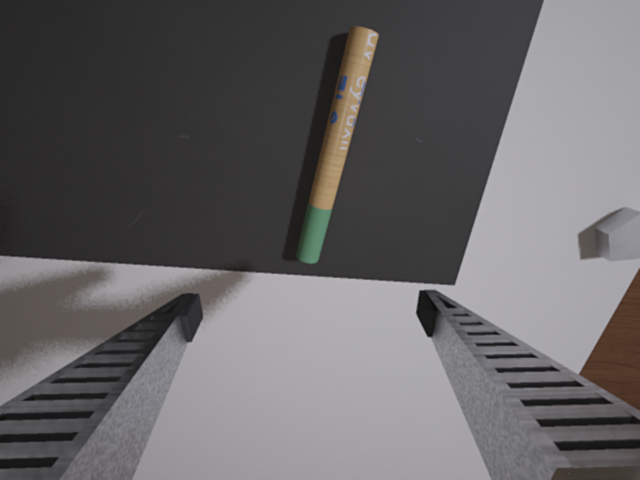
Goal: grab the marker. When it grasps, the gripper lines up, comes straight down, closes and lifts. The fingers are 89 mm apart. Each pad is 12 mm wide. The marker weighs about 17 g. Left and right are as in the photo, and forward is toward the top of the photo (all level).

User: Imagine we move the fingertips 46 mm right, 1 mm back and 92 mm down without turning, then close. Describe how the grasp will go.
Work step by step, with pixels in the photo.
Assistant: Open fingertips: (311, 223) and (441, 222)
Their height above the table: 8 mm
Way in: a finger hits the marker at (311, 235).
Answer: A finger hits the marker on the way in.

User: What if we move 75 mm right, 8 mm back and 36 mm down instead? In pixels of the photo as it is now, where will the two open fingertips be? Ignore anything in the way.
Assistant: (368, 274) and (534, 271)

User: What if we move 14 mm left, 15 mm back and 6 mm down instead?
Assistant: (179, 326) and (378, 322)
